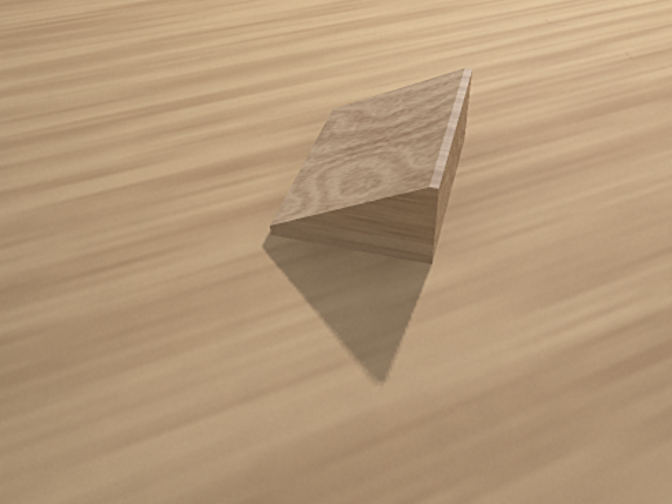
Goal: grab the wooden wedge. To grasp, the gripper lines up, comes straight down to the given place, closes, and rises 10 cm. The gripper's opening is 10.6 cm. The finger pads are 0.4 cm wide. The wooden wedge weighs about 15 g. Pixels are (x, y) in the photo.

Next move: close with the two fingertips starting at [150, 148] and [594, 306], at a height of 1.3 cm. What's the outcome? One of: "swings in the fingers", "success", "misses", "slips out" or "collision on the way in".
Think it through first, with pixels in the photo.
Way in: clear.
Between the pads: nothing. They close 0.2 cm to the side of it.
Answer: misses
